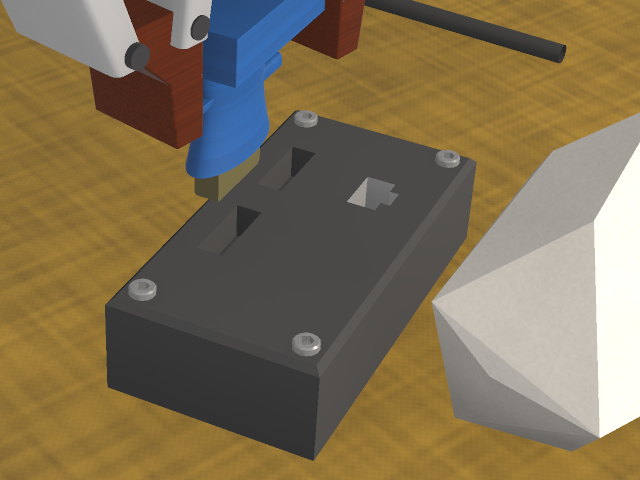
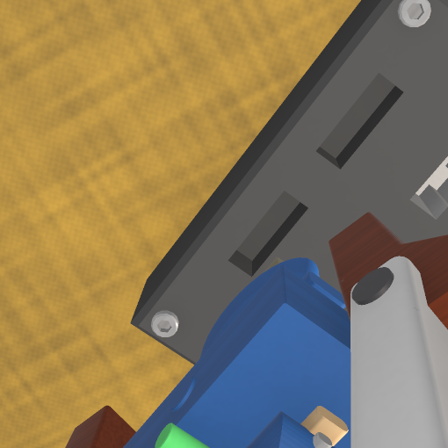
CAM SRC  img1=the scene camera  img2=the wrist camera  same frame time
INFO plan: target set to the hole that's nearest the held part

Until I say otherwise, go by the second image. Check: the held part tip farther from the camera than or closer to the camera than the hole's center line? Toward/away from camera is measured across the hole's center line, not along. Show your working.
The second image: leading end at (258, 300), hole at (267, 234)
The first image: leading end at (227, 178), hole at (229, 229)
Let g be the gap along the axis, d the offset away from the second image's camera, and s the offset to the right in the second image
s ≈ -1.9 mm
In the second image it looks 11.6 mm out along the axis: 0.36 g + 0.93 d + 0.02 s = 11.6
In the first image it looks 10.4 mm out along the axis: 0.82 g - 0.56 d + 0.11 s = 10.4
Solving: g = 17.0 mm, d = 5.9 mm
Answer: farther
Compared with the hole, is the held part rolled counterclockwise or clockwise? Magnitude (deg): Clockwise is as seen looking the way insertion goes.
1° clockwise
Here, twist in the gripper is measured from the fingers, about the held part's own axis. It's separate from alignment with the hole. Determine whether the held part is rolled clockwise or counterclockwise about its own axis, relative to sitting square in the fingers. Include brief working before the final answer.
Across its leading end, its midline runs from (246, 292) to (269, 308)
Square in the fingers, that would run from (248, 290) to (267, 310)
So it's rolled about 13° counterclockwise
Answer: counterclockwise
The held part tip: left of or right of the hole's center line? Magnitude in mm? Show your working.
Leading end at (258, 300), hole at (267, 234)
Gap along the axis ≈ 16.9 mm
Pushed straight in, it lands at (258, 261)
Its miss has a component of 9.7 px left
Scale that way ≈ 5.0 px/mm
Offset = 9.7 / 5.0 = 1.9 mm
Answer: 1.9 mm left
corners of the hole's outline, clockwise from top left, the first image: (237, 205), (261, 212), (222, 255), (197, 247)
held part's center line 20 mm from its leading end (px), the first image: (229, 93)
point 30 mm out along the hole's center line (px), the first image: (233, 108)
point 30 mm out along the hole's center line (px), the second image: (269, 305)
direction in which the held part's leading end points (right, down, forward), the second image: [0.02, -0.31, 0.95]
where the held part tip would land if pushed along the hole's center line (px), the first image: (225, 246)
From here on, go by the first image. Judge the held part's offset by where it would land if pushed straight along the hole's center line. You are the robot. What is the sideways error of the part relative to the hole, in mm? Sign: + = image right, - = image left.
-0.8 mm
